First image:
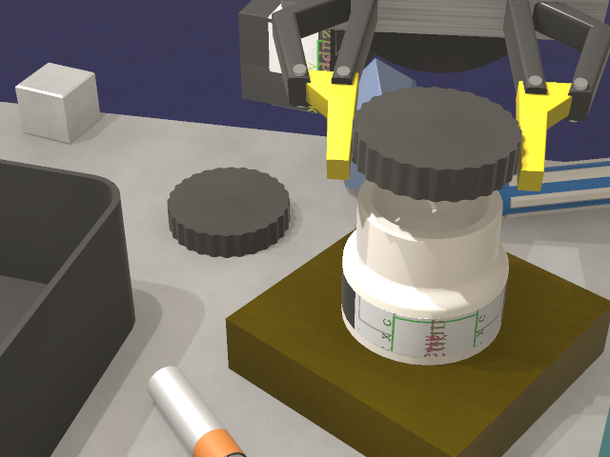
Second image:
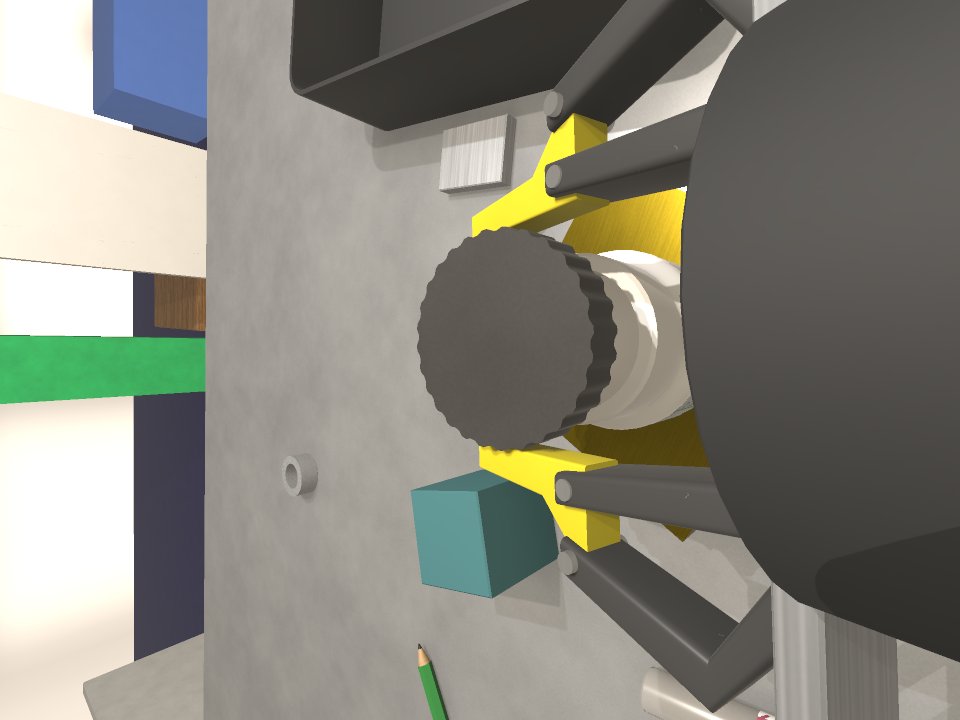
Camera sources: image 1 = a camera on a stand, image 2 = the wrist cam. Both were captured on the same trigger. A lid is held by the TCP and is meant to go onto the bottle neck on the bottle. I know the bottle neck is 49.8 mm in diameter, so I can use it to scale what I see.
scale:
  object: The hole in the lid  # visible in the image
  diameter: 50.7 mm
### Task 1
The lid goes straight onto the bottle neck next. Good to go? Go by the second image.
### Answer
No. Shift the lid 4 mm closer to the camera. Then guide it straight on.
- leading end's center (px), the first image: [433, 156]
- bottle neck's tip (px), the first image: [430, 197]
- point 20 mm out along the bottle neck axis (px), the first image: [433, 148]
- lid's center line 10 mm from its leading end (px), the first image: [436, 130]
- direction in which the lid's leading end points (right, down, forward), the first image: [-0.03, 0.82, 0.57]
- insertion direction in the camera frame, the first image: [0.00, 0.81, 0.58]
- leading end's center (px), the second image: [519, 339]
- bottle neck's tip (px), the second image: [570, 339]
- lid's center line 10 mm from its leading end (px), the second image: [496, 340]
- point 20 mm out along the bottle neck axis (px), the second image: [530, 338]
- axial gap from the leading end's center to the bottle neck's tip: 19 mm
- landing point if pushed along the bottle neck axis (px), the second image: [558, 340]
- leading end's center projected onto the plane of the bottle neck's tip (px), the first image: [430, 204]
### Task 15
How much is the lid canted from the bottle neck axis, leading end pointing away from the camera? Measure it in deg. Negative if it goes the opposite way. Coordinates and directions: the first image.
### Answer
-1.2
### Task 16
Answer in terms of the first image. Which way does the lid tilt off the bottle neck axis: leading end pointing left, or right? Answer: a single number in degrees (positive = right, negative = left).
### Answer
-1.5
